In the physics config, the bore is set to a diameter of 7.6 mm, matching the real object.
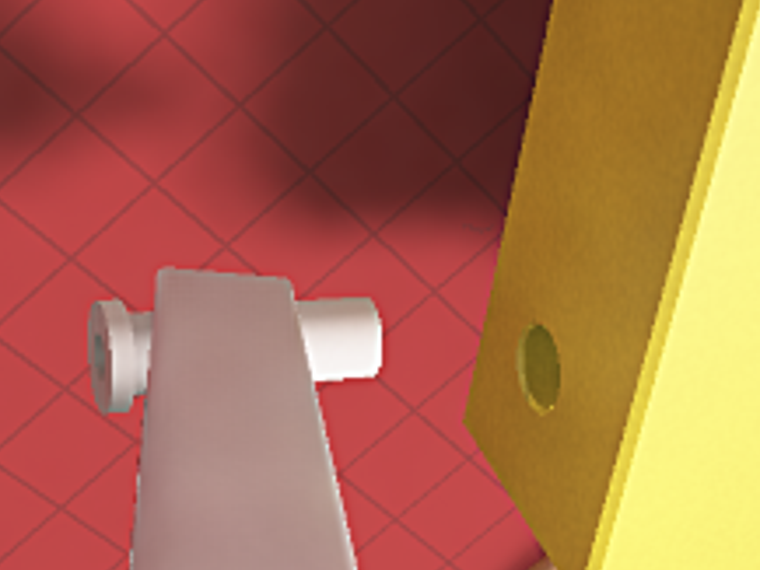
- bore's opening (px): (537, 367)
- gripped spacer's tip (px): (367, 336)
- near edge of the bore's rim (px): (557, 366)
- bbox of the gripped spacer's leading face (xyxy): [352, 296, 382, 376]
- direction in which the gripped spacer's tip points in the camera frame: [0.96, -0.05, 0.28]

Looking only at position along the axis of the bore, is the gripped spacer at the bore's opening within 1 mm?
no
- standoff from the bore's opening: 14.7 mm
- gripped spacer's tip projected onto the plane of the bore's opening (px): (514, 324)

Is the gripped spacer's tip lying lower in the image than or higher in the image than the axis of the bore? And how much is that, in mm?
4.1 mm higher

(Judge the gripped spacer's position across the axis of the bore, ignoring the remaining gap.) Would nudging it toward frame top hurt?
Yes

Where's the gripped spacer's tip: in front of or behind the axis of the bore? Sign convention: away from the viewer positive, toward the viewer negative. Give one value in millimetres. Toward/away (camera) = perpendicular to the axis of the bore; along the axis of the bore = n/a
4.0

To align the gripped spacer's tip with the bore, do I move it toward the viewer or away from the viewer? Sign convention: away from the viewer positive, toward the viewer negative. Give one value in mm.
-4.0

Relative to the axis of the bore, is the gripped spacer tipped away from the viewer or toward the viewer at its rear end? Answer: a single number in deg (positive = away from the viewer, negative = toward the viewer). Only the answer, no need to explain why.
0.0
